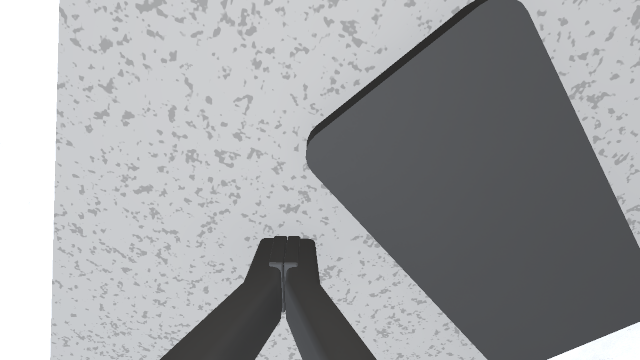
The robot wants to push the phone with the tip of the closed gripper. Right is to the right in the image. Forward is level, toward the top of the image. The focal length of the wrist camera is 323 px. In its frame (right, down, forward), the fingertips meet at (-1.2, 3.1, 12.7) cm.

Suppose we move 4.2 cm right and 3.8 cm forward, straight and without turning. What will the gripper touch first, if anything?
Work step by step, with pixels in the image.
Path of the gripper's tip: (288, 259) to (408, 173)
Height above the table: 0.4 cm to 0.4 cm
After 2.1 cm, a finger hits the phone at (358, 218).
Answer: The phone

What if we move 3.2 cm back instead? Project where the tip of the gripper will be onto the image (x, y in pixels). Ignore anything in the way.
(291, 316)
